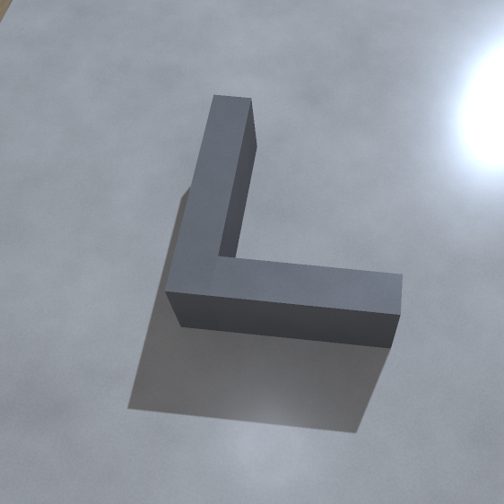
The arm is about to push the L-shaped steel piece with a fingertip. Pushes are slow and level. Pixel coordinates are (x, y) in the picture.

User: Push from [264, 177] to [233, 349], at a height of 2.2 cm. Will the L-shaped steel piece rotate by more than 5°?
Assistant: No.
